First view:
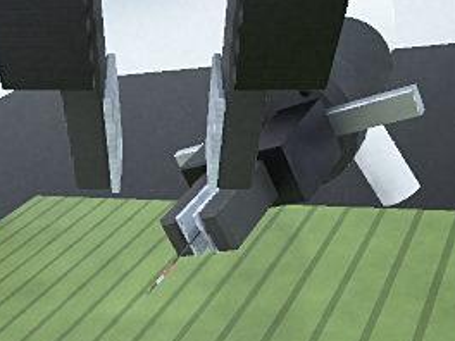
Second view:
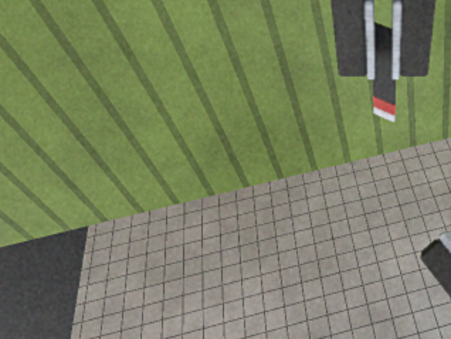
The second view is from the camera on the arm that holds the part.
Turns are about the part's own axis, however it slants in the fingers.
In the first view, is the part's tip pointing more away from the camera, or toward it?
toward
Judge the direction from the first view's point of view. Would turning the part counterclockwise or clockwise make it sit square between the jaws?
clockwise
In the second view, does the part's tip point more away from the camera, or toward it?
away
